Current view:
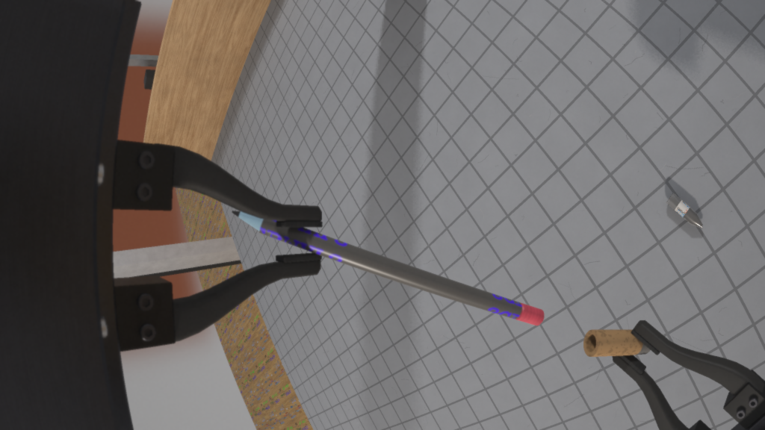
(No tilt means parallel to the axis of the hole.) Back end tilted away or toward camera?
toward
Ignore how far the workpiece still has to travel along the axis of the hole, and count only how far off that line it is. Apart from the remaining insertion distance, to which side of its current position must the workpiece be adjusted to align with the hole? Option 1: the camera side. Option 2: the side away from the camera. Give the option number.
1
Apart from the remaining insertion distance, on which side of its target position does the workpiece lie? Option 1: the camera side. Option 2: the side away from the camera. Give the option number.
2
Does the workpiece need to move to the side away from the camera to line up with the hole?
No
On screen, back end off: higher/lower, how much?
Higher, 11°
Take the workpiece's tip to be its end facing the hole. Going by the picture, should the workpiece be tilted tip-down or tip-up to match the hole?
tip-up
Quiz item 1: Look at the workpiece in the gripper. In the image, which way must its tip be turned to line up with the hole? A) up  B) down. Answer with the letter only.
A
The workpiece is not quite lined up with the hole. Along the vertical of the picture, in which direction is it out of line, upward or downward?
Upward
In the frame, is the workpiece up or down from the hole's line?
It's up from the line in the frame.
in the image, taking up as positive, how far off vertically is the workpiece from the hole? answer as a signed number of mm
+11 mm
